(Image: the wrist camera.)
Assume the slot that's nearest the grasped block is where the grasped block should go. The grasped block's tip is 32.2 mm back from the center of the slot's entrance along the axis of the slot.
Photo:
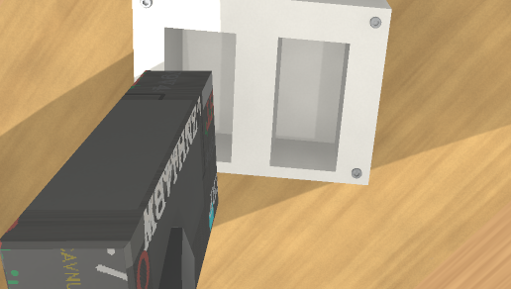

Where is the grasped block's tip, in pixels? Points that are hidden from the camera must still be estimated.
(184, 138)
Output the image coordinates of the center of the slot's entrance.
(199, 97)
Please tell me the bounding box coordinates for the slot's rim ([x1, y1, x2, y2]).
[164, 27, 236, 162]
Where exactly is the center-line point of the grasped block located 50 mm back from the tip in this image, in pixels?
(137, 240)
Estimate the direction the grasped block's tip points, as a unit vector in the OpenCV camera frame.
[-0.03, -0.31, 0.95]
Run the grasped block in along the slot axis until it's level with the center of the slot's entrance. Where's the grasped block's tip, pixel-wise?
(206, 101)
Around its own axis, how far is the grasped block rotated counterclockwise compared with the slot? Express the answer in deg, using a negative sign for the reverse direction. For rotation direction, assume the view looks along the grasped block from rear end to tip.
4
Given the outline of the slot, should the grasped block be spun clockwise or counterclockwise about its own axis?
clockwise
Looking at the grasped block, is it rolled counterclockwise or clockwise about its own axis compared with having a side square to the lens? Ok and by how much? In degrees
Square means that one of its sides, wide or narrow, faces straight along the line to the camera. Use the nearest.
counterclockwise, 25 degrees
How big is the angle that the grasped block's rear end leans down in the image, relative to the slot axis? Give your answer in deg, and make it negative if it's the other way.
1
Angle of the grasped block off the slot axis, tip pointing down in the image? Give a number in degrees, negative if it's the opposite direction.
-1
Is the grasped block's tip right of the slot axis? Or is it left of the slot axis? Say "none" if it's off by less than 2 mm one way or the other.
right
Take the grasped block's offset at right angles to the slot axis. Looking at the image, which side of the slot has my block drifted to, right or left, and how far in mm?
Right, 2.9 mm
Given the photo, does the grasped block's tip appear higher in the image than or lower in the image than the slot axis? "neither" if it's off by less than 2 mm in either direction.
neither
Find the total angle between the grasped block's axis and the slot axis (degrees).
3 degrees
